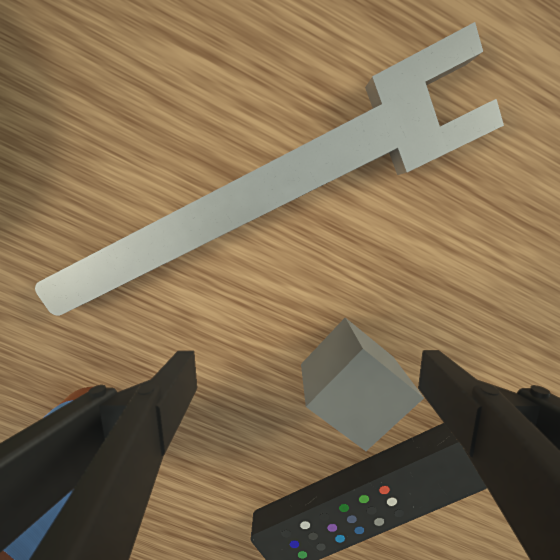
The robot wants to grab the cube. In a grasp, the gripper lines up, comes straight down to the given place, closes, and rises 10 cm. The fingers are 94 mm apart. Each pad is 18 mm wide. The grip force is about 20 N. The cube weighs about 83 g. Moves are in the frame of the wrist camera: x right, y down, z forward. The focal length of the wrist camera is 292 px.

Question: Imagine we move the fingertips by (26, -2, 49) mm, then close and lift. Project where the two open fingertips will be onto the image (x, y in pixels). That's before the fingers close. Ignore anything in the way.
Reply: (263, 340) and (423, 340)

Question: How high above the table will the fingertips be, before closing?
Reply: 25 mm

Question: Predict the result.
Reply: It slips out as the fingers close.

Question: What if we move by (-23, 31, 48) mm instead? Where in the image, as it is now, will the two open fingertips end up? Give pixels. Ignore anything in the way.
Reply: (180, 396) and (340, 397)
